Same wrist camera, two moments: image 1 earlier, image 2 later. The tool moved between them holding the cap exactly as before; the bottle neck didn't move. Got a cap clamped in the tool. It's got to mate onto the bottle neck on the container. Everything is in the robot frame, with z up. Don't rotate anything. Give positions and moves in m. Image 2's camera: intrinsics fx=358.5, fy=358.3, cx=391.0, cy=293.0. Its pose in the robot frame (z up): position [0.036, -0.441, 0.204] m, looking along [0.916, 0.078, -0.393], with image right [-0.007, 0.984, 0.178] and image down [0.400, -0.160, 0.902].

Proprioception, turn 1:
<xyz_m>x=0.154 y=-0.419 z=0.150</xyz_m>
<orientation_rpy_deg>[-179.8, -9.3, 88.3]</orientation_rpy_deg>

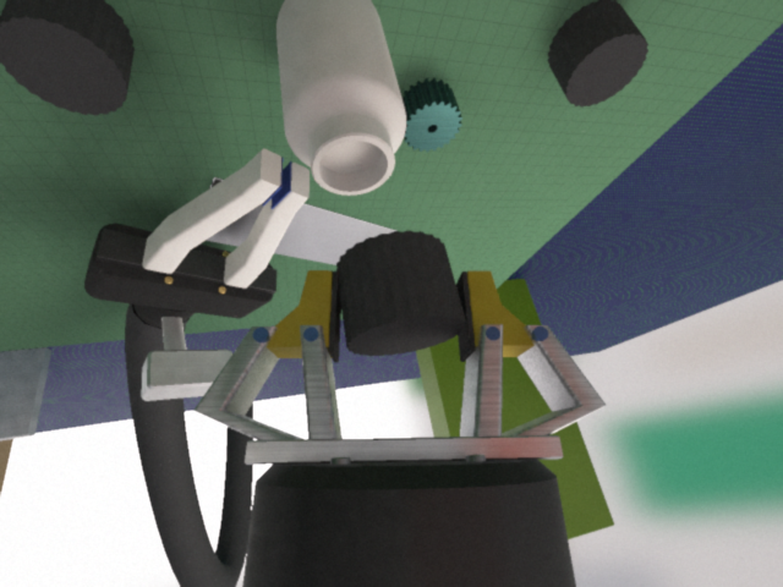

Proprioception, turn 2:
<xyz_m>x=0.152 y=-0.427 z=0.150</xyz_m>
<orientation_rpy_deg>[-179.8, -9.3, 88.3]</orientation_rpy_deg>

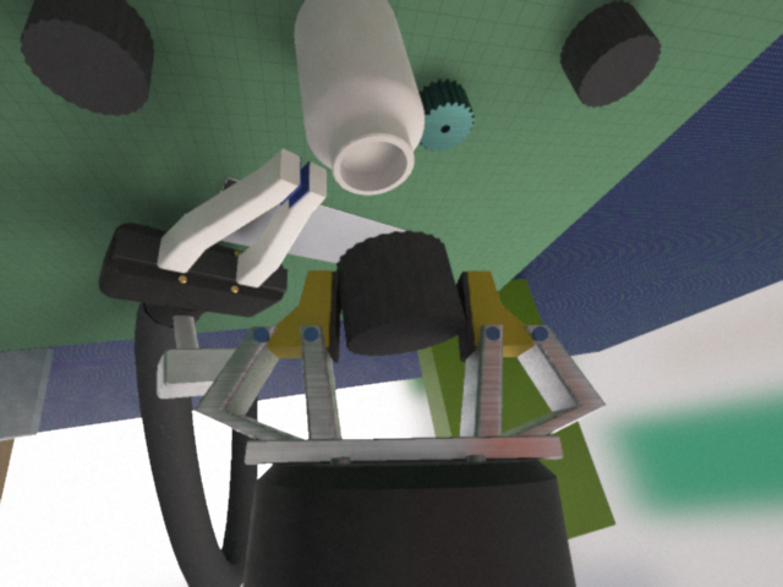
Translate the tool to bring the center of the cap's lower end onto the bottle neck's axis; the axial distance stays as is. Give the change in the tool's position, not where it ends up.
x=0.000 y=0.001 z=0.000

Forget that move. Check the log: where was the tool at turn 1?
x=0.154 y=-0.419 z=0.150

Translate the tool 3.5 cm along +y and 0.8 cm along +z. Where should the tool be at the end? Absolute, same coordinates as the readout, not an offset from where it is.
x=0.152 y=-0.392 z=0.158
